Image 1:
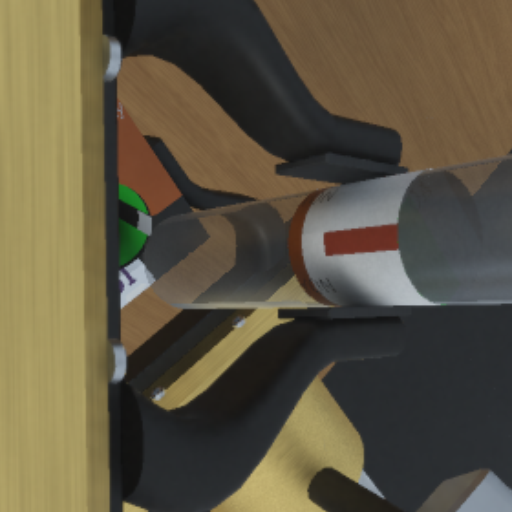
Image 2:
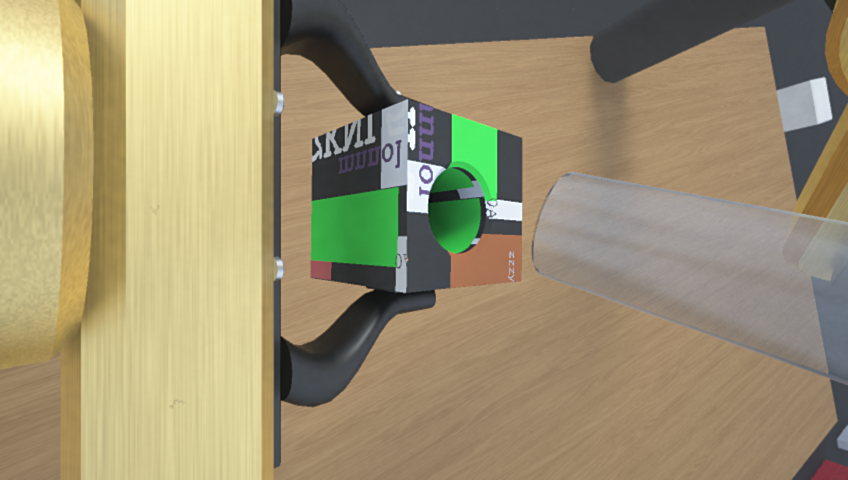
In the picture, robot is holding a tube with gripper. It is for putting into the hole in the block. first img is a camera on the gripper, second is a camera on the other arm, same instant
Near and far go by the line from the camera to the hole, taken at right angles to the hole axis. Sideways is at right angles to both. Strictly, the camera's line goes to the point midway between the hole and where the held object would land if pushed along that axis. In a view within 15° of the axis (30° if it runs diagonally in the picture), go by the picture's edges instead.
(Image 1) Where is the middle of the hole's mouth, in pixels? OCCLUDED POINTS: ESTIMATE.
x=109, y=229

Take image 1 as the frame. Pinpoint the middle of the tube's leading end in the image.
x=185, y=262

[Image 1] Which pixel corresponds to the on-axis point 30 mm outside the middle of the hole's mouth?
x=153, y=257

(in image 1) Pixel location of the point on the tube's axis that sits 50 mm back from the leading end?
x=318, y=248

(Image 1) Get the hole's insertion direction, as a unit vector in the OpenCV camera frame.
[-0.64, -0.29, 0.71]

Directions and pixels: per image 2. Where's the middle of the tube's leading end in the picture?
x=554, y=223

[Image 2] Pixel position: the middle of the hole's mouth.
x=462, y=210

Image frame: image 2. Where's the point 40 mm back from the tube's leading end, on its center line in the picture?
x=789, y=287

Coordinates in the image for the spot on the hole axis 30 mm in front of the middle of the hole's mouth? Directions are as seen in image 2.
x=558, y=202

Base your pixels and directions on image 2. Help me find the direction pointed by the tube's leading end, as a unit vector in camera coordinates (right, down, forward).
[-0.76, -0.28, 0.58]

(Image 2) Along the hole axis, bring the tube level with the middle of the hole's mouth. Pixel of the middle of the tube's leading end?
x=450, y=227

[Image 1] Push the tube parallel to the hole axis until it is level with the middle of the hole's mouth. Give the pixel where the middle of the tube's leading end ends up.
x=135, y=232

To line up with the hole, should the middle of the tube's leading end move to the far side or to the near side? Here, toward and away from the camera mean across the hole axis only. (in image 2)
far side

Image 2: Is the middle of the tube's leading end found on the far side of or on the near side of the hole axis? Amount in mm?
near side, 5.8 mm

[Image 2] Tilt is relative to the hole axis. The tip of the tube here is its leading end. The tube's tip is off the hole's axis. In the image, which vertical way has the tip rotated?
Up

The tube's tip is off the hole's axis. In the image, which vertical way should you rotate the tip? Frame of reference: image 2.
Down

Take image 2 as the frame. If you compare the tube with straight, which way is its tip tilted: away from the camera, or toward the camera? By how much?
Toward the camera, 9 degrees

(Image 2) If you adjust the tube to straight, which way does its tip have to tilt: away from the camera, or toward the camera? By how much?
Away from the camera, 9 degrees

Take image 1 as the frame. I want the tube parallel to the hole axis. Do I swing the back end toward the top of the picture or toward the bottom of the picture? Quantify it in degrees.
down, 19 degrees

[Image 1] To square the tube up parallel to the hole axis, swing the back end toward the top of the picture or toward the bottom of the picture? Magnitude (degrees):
down, 19 degrees

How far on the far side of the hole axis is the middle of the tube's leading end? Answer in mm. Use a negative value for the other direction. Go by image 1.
6.8

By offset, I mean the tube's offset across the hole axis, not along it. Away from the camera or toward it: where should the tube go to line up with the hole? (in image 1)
Toward it
